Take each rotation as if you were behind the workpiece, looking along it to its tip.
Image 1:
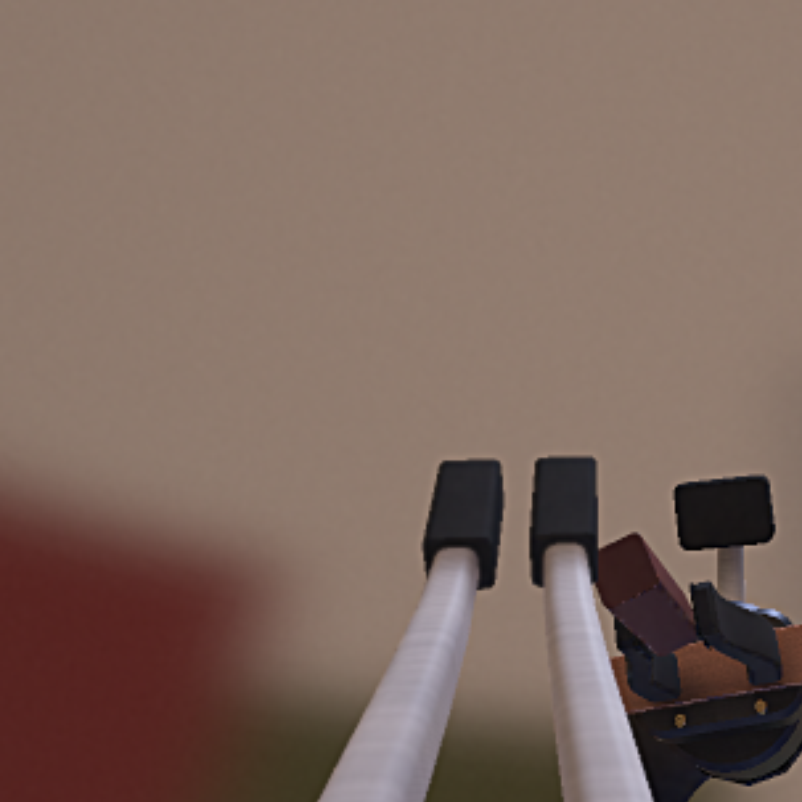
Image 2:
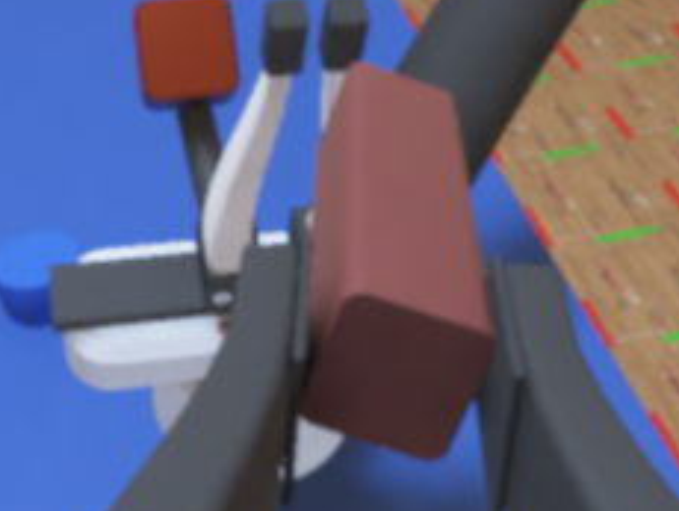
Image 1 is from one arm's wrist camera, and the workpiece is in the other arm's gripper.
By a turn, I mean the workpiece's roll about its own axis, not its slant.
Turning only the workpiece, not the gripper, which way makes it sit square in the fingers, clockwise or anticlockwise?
anticlockwise
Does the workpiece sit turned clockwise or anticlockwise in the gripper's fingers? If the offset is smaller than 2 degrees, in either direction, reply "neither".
clockwise
